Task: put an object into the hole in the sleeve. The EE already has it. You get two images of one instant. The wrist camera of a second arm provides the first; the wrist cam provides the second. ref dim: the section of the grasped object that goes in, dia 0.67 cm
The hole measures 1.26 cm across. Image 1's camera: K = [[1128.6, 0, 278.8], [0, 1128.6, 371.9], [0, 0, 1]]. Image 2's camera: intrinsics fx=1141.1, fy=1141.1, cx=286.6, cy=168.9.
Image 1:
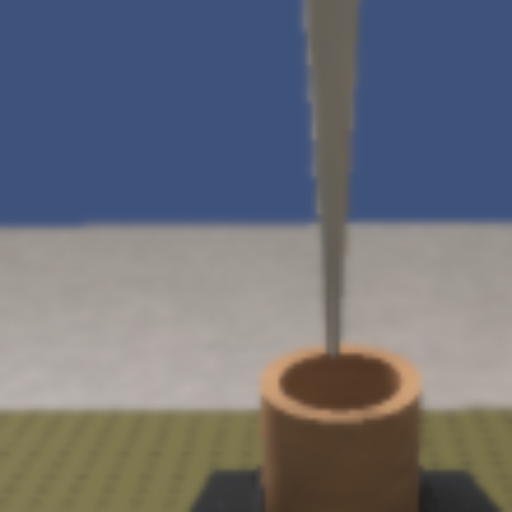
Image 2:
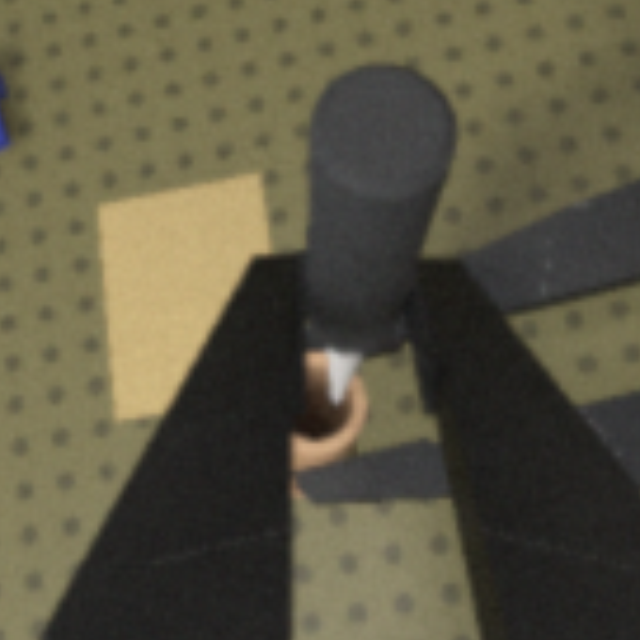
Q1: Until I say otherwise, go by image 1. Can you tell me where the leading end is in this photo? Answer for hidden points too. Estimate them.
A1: (333, 352)
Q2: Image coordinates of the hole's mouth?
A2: (340, 380)
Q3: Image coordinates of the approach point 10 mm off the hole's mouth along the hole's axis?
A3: (340, 290)
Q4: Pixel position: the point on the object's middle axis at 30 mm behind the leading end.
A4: (332, 37)
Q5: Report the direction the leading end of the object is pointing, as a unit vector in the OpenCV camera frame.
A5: [0.03, 0.89, 0.46]
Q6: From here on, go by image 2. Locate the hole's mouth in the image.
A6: (315, 402)
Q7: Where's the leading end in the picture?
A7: (337, 397)
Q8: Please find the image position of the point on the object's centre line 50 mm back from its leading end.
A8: (350, 319)
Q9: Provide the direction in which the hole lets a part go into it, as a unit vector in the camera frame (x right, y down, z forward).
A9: [0.00, 0.37, 0.93]
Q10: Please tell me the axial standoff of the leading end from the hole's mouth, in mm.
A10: 4.9 mm
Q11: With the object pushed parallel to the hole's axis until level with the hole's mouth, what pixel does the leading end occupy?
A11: (335, 403)
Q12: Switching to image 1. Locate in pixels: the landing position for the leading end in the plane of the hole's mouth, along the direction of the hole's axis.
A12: (333, 396)
